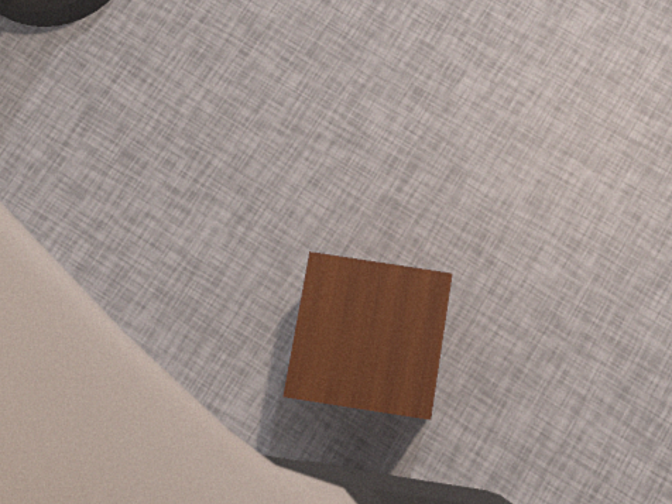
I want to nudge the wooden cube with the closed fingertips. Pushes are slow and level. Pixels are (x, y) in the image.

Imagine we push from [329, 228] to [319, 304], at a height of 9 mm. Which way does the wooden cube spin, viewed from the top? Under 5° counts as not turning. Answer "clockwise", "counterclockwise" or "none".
counterclockwise
